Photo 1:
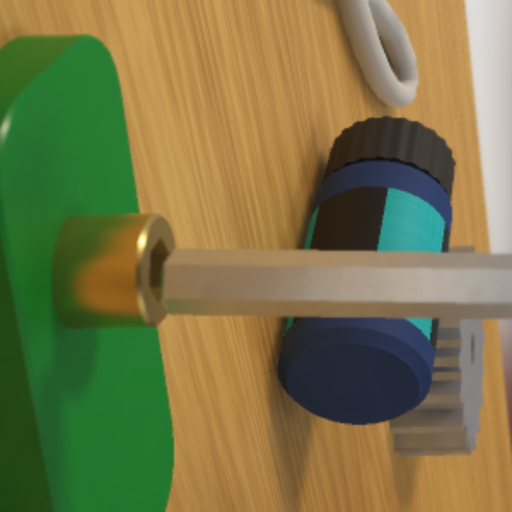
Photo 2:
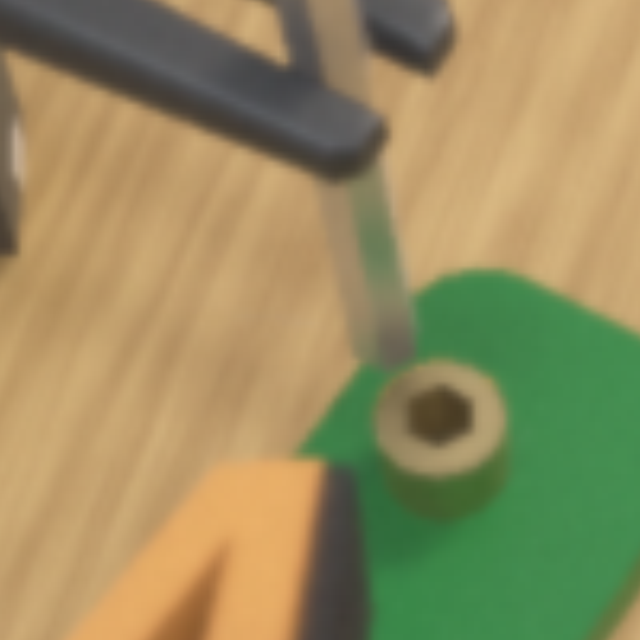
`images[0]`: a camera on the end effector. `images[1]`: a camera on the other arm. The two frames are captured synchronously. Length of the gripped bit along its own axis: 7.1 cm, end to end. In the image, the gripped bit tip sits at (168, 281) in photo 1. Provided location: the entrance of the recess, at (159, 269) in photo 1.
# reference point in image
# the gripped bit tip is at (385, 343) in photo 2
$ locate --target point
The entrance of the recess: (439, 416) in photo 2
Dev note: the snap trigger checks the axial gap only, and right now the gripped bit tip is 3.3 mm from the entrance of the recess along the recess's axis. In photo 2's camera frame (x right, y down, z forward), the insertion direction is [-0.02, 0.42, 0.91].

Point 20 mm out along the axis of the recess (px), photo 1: (350, 265)
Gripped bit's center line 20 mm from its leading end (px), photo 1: (370, 284)
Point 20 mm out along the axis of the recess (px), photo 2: (423, 293)
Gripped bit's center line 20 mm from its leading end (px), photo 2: (362, 224)
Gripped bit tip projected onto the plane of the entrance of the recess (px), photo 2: (389, 363)
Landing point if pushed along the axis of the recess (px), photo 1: (134, 282)

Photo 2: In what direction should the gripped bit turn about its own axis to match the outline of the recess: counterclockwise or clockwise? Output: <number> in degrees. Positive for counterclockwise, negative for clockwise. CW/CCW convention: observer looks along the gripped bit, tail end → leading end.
-1

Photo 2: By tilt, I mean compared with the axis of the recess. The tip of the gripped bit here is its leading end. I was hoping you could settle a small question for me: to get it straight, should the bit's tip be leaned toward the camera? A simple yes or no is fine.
Yes

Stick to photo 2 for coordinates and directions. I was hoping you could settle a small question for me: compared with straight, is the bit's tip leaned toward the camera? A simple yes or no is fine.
No

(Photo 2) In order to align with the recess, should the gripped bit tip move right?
Yes

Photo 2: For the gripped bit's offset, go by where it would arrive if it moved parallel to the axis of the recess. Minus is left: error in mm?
-3.8 mm

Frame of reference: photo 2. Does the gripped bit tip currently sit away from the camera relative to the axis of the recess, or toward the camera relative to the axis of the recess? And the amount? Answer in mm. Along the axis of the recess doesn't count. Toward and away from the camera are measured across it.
6.2 mm away

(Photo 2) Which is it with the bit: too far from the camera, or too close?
Too far from the camera, 6.2 mm.
